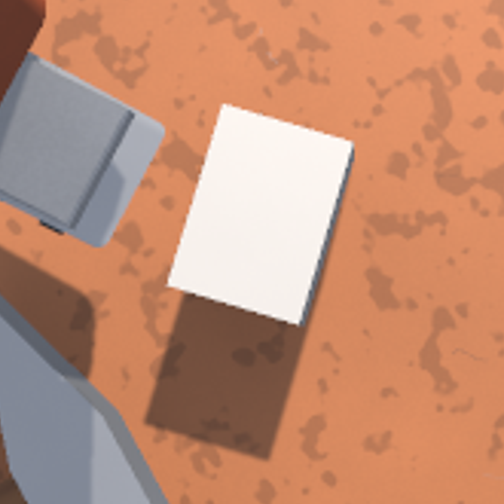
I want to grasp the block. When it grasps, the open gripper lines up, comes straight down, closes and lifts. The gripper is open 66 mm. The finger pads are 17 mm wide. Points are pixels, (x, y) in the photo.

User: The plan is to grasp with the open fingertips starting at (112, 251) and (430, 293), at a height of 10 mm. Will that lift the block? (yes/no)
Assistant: yes
